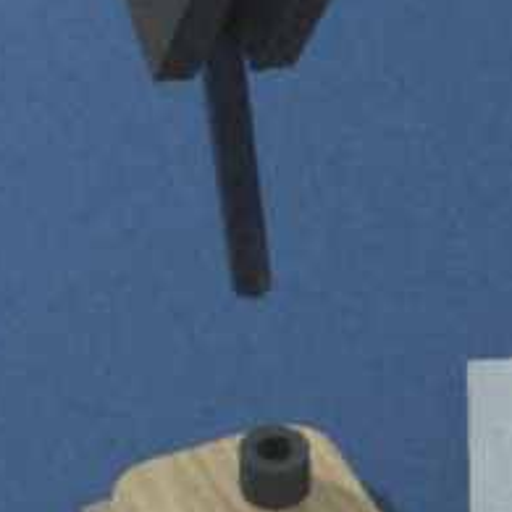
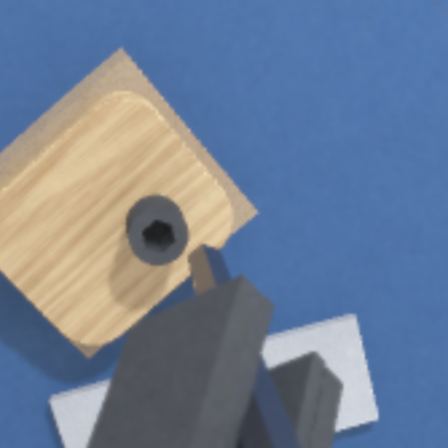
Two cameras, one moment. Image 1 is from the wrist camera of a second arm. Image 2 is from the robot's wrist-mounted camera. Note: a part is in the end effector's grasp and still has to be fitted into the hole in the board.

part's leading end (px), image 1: [252, 288]
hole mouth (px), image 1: [274, 448]
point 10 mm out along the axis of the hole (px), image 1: [273, 400]
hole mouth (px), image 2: [158, 236]
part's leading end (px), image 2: [205, 261]
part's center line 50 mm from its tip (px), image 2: [245, 379]
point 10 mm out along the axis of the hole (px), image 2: [164, 254]
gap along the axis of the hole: 27.0 mm
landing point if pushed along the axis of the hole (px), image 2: [184, 212]
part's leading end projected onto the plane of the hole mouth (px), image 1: [256, 424]
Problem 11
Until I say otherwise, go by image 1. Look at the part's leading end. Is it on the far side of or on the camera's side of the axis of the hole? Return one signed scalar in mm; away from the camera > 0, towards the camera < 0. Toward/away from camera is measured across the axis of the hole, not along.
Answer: +5.6
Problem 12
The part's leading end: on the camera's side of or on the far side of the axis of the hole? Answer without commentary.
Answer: far side
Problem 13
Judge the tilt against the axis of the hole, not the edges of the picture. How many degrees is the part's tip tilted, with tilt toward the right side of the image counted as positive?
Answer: 4°
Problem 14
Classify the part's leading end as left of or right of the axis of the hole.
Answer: left
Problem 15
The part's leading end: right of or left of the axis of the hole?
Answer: left
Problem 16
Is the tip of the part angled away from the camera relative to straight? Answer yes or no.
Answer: yes
